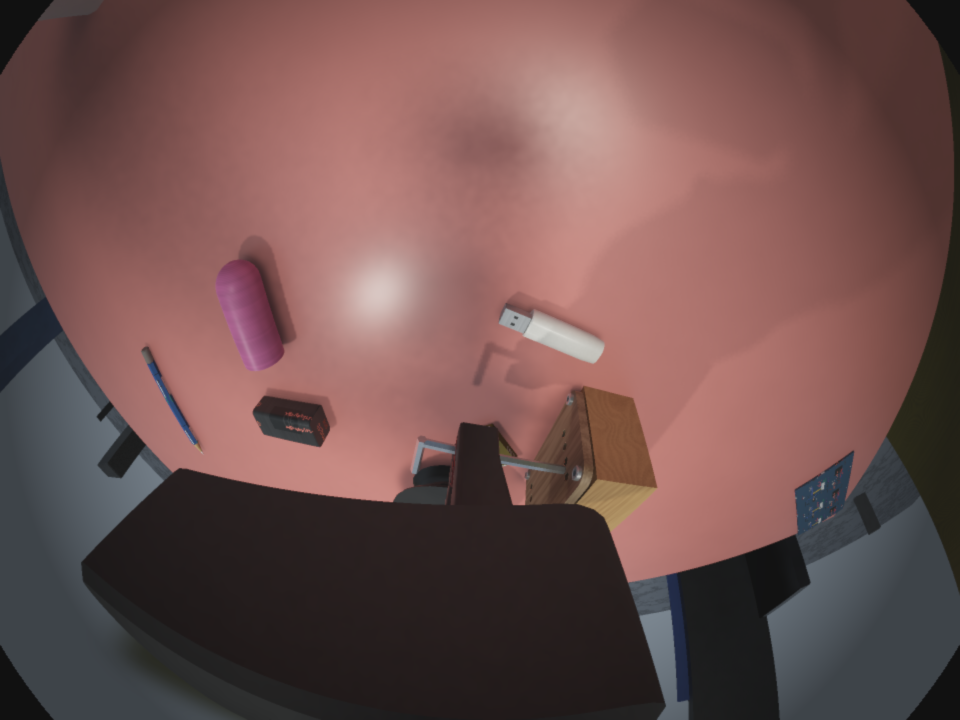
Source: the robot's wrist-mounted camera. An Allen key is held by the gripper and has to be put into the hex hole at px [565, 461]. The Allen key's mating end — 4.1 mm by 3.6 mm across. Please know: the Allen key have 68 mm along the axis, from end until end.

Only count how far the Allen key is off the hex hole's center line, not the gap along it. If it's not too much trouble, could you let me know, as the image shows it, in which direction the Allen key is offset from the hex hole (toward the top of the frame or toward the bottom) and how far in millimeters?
Toward the bottom of the frame, 3.9 mm
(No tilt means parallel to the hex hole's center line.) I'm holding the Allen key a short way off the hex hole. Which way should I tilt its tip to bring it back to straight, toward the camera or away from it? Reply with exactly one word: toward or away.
toward
